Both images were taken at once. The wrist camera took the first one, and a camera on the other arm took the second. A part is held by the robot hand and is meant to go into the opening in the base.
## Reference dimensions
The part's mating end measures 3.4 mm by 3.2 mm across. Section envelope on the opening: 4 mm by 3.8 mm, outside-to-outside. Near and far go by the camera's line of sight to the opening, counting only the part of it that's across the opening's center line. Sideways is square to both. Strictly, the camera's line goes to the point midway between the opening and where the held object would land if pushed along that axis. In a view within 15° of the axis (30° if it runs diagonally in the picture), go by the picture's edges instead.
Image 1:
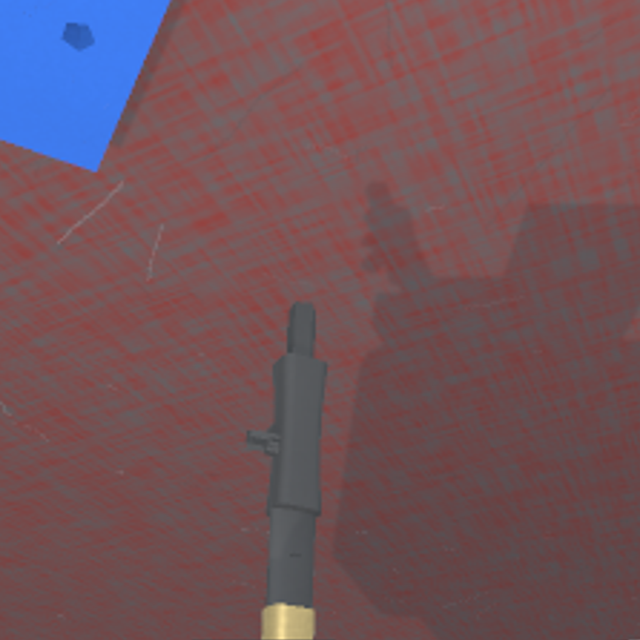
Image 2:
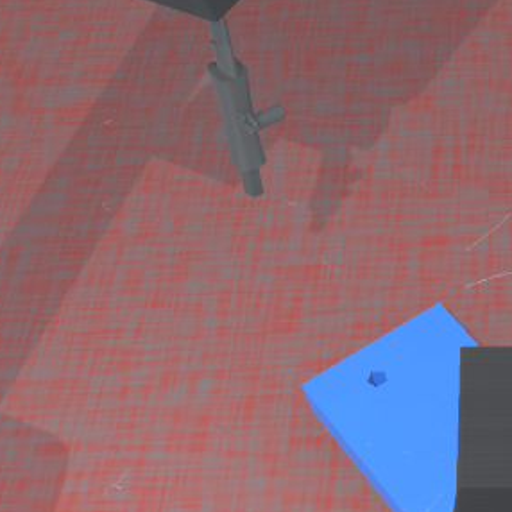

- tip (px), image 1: (302, 308)
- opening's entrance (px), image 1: (78, 36)
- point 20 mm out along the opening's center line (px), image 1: (71, 178)
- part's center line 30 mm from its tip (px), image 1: (291, 547)
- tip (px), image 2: (254, 191)
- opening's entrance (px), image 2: (377, 378)
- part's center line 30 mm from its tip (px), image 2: (222, 46)
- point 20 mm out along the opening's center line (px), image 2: (355, 312)
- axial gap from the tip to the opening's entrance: 28.9 mm
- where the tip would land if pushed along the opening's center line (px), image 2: (295, 294)
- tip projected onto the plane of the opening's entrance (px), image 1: (299, 112)
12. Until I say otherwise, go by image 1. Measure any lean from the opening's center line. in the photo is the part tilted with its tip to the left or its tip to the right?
right
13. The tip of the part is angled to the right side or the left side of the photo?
It is angled to the right side.
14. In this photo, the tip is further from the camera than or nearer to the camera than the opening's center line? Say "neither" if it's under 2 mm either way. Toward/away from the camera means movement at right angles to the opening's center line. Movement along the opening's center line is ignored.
further
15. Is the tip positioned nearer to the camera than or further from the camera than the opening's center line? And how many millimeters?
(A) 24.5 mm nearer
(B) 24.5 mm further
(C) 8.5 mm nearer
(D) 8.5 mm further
D
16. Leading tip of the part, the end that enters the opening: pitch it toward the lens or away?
Away
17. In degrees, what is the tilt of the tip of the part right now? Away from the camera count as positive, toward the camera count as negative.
-6.4°
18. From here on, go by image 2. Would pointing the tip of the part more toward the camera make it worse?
Yes
